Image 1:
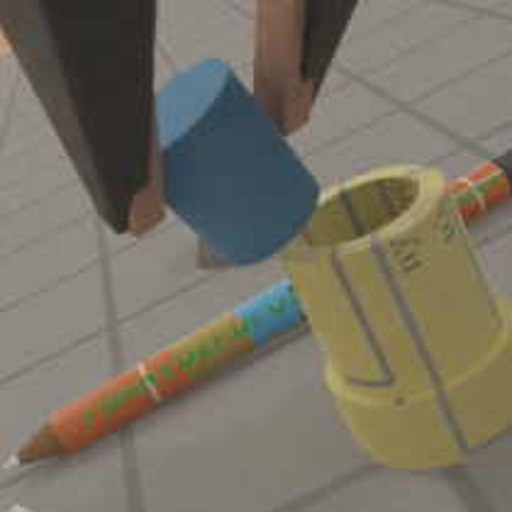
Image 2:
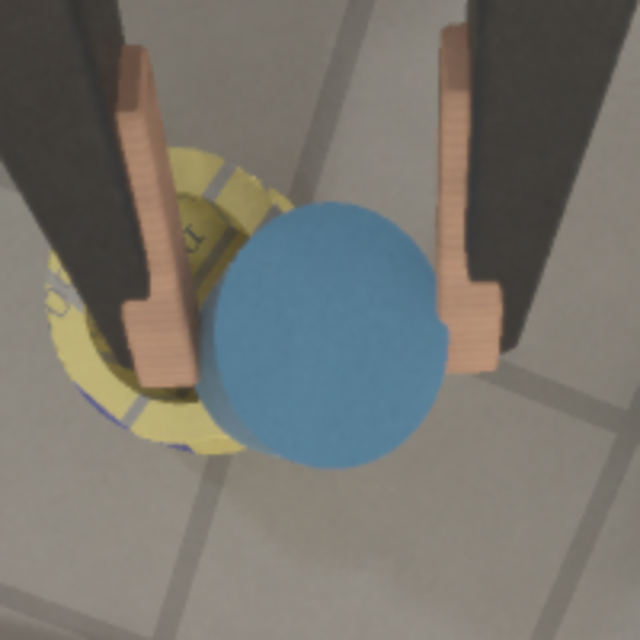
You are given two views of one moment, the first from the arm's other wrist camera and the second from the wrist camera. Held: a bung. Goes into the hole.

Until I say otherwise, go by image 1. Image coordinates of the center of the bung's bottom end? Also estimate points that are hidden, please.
[270, 219]

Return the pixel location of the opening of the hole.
[356, 210]

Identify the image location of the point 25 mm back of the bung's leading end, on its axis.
[174, 114]

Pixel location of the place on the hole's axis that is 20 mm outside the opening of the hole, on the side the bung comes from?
[308, 104]

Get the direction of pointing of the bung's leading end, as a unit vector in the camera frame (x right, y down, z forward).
[0.63, 0.66, 0.41]

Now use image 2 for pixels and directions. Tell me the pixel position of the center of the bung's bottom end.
[278, 358]

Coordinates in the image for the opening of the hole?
[175, 301]

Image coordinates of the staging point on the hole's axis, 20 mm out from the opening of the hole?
[145, 286]

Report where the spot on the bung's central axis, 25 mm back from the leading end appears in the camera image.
[331, 340]

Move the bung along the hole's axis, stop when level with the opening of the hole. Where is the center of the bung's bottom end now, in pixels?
[282, 360]

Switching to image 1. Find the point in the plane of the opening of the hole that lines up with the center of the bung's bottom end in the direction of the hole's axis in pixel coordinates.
[282, 244]

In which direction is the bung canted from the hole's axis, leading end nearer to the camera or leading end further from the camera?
Further

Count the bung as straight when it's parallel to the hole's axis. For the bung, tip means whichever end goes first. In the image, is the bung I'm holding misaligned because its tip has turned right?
Yes

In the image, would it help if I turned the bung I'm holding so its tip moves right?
No

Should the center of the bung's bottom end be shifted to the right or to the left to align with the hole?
Right

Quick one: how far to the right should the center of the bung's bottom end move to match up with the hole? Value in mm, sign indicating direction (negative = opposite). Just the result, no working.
13.5

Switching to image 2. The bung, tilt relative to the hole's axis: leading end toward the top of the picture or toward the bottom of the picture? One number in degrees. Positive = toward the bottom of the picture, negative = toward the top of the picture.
1.8

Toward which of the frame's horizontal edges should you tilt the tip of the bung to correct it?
Toward the top edge

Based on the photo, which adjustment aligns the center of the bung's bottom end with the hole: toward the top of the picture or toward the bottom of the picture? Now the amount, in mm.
Up, 6.1 mm

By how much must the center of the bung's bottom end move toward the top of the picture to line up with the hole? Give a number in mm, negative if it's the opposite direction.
6.1
